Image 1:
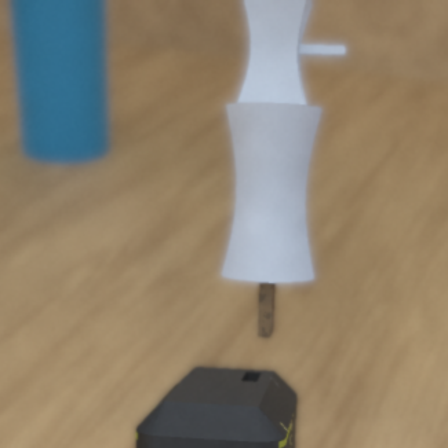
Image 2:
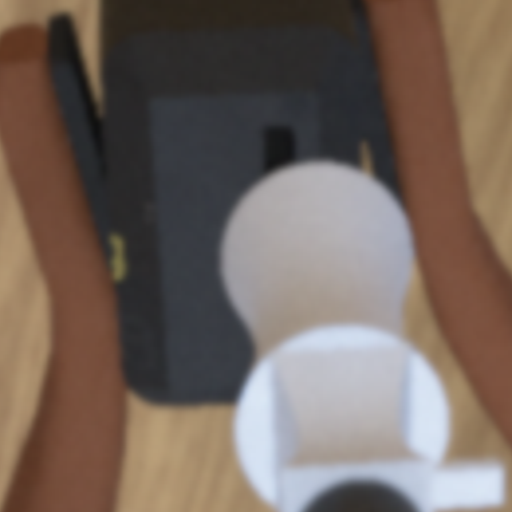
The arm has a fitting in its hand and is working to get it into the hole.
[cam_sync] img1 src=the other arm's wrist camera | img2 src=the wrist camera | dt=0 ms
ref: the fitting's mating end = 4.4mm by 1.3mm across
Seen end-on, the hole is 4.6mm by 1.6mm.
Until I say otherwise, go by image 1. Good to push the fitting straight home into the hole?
No. Shift the fitting 1.2 mm left. Then guide it straight in.
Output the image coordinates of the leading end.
(265, 334)
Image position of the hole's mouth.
(251, 376)
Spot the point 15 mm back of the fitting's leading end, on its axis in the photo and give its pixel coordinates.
(271, 174)
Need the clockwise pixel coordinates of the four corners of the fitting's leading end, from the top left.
(261, 331), (274, 331), (270, 339), (256, 338)
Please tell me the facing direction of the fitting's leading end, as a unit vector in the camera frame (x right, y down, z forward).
[-0.03, 0.97, 0.24]
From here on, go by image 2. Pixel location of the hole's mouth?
(279, 168)
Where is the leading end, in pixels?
(310, 205)
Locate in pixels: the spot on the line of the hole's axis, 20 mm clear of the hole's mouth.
(305, 368)
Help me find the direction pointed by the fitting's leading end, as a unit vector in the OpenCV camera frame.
[-0.12, -0.53, 0.84]
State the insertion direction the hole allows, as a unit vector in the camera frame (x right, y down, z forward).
[-0.12, -0.53, 0.84]
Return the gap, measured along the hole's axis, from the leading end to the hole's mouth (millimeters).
4.2
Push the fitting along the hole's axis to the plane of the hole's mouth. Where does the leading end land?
(304, 168)
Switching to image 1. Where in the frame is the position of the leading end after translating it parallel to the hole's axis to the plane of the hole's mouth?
(264, 377)
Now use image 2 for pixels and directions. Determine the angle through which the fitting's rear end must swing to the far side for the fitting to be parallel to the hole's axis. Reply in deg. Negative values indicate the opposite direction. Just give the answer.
0
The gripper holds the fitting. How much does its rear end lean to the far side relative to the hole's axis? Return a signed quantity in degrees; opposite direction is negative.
0
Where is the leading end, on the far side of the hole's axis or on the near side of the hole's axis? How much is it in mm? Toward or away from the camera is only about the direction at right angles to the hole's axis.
0.1 mm to the far side
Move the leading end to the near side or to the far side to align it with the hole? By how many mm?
0.1 mm to the near side
